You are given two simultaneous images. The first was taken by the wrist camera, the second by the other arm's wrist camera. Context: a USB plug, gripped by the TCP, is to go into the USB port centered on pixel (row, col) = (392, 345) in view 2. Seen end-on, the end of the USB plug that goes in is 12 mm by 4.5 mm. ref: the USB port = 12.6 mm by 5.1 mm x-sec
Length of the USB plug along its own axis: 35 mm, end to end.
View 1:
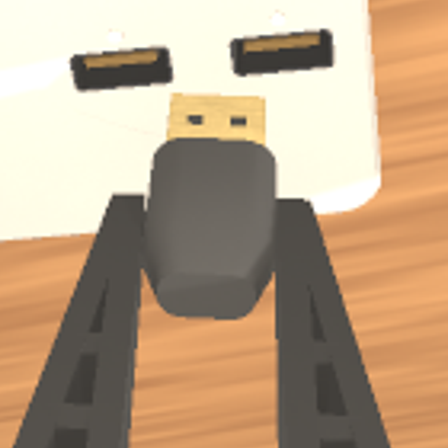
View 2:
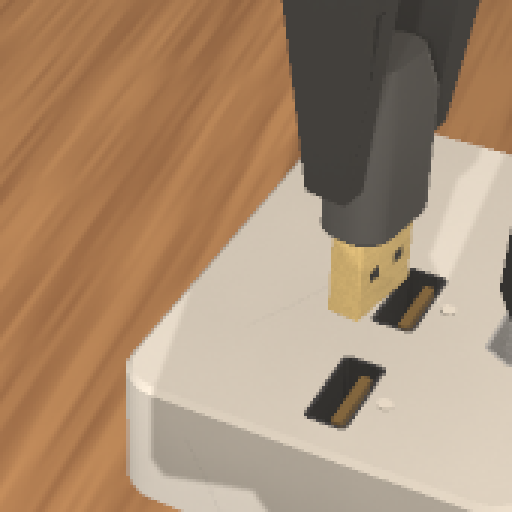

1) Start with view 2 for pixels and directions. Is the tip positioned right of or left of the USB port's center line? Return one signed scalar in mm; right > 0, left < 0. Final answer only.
2

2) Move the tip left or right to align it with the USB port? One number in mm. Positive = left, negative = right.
2
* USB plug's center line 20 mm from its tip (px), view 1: (211, 209)
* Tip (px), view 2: (368, 294)

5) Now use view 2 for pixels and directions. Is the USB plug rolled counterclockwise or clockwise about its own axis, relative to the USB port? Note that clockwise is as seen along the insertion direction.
Clockwise

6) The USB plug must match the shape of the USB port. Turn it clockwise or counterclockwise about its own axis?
Counterclockwise
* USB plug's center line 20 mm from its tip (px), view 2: (378, 161)
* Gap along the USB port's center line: 9 mm
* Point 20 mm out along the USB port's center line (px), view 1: (285, 142)
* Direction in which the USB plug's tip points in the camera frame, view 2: [0.04, 0.80, 0.60]
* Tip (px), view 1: (217, 108)
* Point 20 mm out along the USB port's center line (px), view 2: (355, 267)
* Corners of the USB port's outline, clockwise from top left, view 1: (232, 41), (328, 31), (332, 64), (236, 73)

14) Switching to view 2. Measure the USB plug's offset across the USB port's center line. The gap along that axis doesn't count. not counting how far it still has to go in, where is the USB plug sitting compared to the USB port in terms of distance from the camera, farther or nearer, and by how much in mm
farther, 8 mm

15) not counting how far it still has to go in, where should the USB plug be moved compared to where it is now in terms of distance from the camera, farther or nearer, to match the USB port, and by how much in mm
nearer, 8 mm

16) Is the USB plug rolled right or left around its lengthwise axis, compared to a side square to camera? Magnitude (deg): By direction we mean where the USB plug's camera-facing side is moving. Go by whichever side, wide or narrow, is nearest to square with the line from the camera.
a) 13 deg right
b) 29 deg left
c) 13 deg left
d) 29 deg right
b
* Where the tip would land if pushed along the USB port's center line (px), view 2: (362, 351)

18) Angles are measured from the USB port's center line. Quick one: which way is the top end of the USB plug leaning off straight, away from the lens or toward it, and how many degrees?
Away from the lens, 2°

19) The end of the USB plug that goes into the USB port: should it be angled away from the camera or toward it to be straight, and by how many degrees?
Away from the camera, 2°
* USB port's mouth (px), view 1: (282, 53)
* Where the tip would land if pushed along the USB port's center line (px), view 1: (219, 67)
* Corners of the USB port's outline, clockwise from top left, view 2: (347, 357), (383, 369), (343, 428), (306, 414)
